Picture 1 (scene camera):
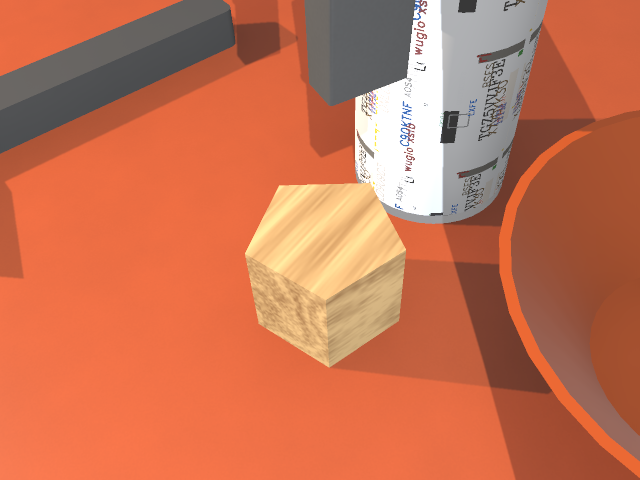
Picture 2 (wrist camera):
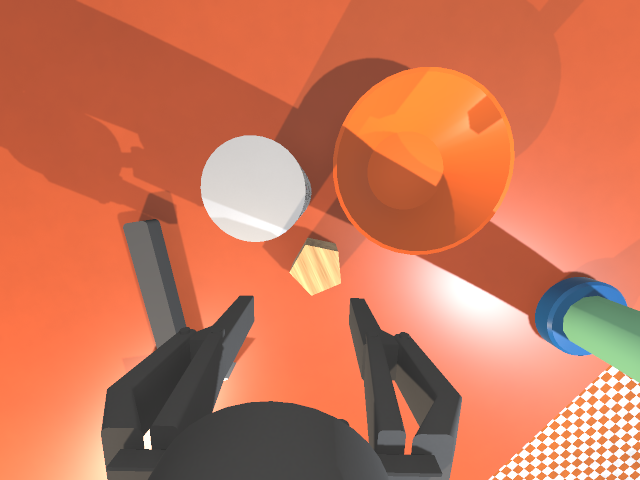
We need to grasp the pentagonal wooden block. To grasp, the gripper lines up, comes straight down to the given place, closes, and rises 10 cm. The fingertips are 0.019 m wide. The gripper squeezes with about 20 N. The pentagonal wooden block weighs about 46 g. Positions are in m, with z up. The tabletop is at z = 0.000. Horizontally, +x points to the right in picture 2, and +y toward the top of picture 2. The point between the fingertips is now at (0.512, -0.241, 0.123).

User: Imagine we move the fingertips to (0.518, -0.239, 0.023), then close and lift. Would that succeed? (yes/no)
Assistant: yes
